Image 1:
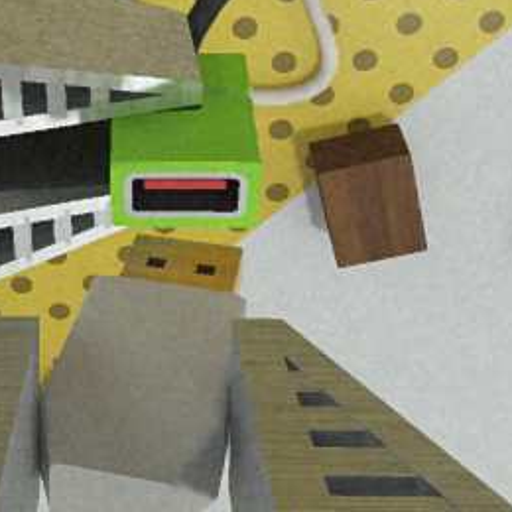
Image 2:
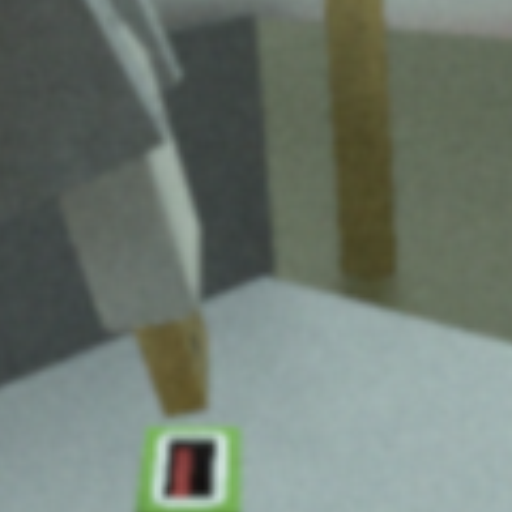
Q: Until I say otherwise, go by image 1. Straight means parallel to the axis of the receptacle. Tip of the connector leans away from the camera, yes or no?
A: Yes
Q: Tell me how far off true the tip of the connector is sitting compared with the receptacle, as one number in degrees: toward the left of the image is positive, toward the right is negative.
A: -11.2°
